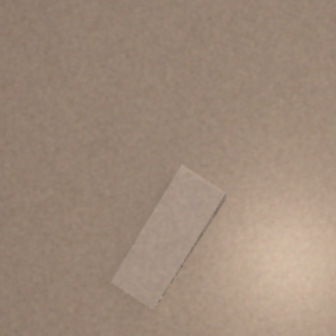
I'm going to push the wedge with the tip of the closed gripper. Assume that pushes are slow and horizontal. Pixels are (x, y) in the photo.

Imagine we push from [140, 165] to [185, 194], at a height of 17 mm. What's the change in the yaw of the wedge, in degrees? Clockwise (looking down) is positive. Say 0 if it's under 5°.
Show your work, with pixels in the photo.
In the photo, it goes mostly right.
The center of mass is at [177, 224].
The push's line passes above the center of mass.
Pushing right, above the center of mass, turns it clockwise.
Answer: 17
